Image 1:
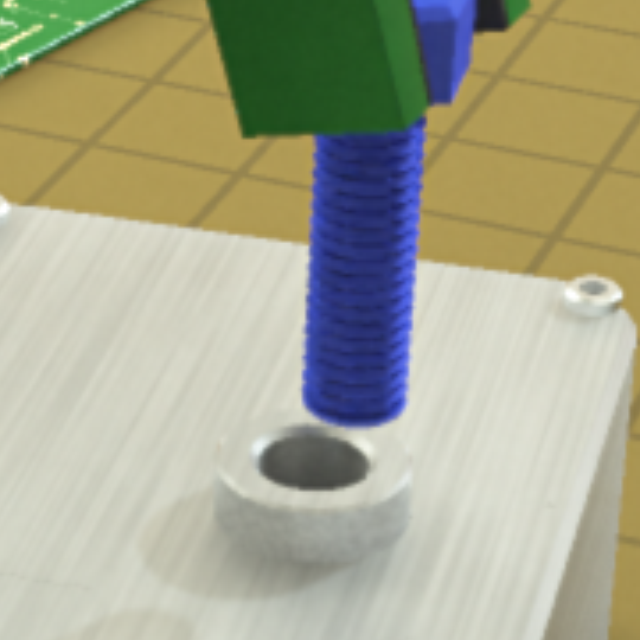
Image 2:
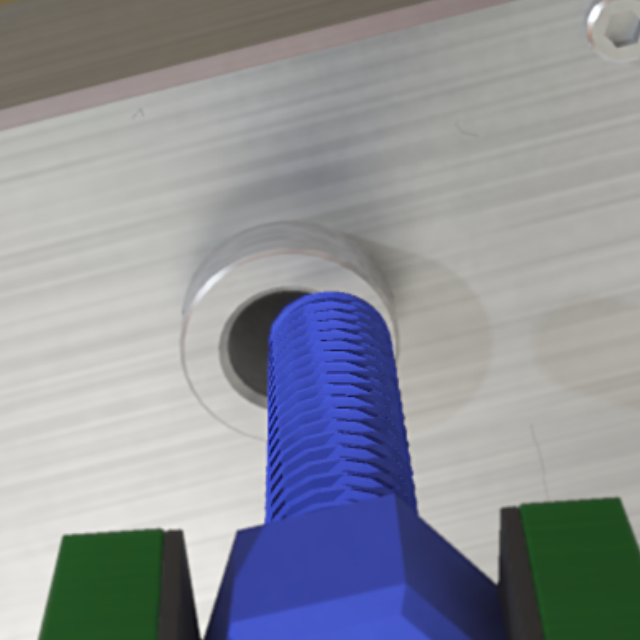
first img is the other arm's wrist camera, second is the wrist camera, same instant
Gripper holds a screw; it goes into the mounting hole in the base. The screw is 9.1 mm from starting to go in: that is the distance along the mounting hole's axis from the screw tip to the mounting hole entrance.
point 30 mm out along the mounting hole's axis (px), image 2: (299, 566)
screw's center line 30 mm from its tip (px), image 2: (345, 582)
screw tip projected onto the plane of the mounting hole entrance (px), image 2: (325, 293)
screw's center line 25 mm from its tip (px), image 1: (368, 161)
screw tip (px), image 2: (330, 344)
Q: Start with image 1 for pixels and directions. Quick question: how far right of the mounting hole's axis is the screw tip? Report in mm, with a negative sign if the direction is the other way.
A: 3.5
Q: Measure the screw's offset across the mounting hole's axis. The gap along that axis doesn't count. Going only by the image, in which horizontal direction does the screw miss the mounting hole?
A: Rightward
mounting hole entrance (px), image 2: (290, 350)
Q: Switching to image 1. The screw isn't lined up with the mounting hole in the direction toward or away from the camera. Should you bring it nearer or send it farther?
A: Farther
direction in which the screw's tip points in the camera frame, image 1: [-0.03, 0.87, 0.50]
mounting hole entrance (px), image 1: (313, 457)
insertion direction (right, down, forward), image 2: [-0.05, -0.37, 0.93]
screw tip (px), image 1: (353, 403)
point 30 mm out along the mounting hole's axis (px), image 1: (325, 176)
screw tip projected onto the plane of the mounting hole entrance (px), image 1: (349, 486)
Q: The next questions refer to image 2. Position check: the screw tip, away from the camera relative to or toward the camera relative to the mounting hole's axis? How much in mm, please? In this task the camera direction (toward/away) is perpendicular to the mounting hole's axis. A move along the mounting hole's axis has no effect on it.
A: toward, 5.2 mm
